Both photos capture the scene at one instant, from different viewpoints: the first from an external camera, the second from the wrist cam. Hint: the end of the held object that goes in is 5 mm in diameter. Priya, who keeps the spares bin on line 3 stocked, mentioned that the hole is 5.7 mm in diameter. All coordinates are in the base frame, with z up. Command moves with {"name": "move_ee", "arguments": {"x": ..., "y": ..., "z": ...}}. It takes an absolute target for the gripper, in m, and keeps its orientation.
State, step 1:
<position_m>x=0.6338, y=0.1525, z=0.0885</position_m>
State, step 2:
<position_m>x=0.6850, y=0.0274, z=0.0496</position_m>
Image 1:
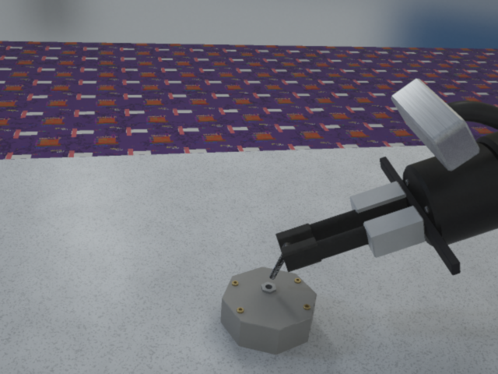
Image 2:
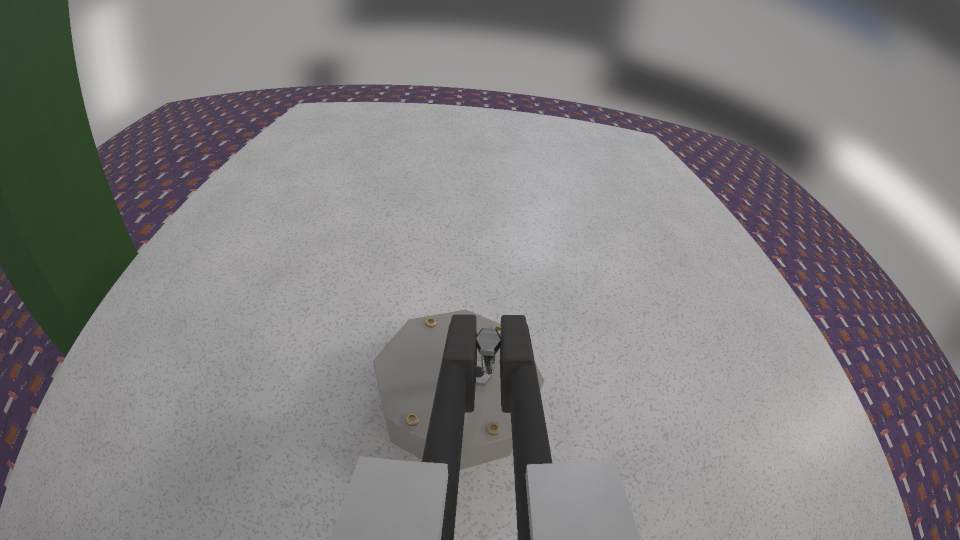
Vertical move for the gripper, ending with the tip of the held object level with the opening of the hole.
{"name": "move_ee", "arguments": {"x": 0.6850, "y": 0.0274, "z": 0.0436}}

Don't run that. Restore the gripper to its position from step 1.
{"name": "move_ee", "arguments": {"x": 0.6338, "y": 0.1525, "z": 0.0885}}
